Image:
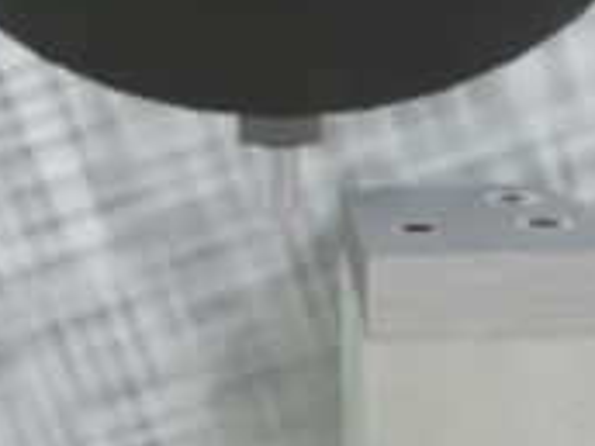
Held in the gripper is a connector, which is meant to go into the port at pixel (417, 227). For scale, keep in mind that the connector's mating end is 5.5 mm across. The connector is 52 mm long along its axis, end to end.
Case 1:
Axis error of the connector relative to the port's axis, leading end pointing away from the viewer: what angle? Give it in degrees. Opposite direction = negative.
-1.4

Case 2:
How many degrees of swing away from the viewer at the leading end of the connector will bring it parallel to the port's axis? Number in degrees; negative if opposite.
1.4

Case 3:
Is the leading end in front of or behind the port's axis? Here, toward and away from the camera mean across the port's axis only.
in front

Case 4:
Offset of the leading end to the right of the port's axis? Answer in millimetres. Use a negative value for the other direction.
-21.9

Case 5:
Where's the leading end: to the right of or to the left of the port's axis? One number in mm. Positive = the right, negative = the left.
-21.9
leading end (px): (280, 214)
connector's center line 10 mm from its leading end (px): (280, 148)
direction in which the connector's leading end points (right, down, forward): [0.00, 0.99, 0.15]
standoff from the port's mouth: 7.2 mm
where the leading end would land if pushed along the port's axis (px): (281, 261)
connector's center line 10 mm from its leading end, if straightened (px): (277, 148)
